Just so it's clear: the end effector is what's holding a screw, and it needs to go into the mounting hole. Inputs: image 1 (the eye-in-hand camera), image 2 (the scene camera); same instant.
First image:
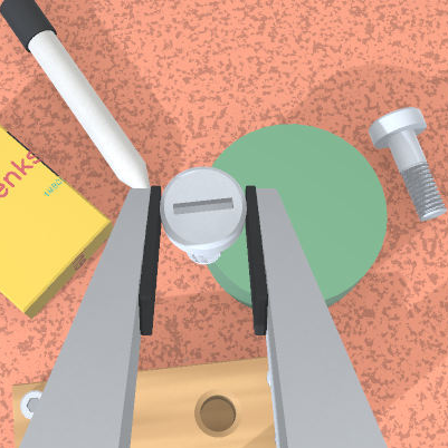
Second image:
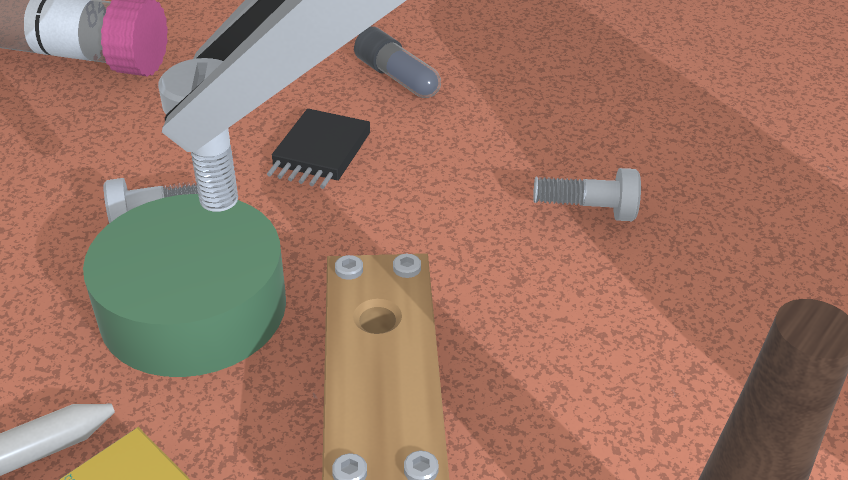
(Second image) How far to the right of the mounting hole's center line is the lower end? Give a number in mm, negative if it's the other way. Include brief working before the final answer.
Lower end at [219, 200], mounting hole at [377, 315]
Gap along the axis ≈ 35.4 mm
Pushed straight in, it lands at [238, 319]
Its miss has a component of 139.0 px to the left
Scale that way ≈ 4.36 px/mm
Offset = 139.0 / 4.36 = 31.9 mm
Answer: -31.9
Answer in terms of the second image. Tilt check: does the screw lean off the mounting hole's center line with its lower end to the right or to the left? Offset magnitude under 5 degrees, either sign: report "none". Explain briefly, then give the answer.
Lower end at [219, 200]
20 mm back along its center line: [206, 119]
If it were straight, that would be at [206, 119]
The difference has a component of 0.1 px to the right
At about 5.31 px/mm, that's 0.1 / 5.31 = 0.0 mm
Its top leans asin(0.0 / 20) = 0° that way
Answer: none
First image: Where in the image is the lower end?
[203, 246]
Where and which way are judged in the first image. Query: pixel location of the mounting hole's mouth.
[218, 412]
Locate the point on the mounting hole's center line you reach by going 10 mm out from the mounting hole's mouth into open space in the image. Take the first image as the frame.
[218, 410]
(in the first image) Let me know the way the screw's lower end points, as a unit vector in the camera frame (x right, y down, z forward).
[0.00, 0.28, 0.96]
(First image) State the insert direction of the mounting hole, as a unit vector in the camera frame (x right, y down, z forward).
[0.00, 0.28, 0.96]
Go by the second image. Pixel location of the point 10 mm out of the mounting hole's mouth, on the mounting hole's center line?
[376, 285]
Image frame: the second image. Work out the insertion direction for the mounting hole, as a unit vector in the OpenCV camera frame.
[-0.02, 0.75, 0.66]
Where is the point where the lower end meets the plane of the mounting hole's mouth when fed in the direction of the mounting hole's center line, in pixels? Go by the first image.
[204, 281]
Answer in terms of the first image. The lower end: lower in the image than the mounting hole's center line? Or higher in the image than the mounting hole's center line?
higher
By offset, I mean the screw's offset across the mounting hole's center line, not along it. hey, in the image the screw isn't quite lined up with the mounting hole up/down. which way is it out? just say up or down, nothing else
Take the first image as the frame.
up
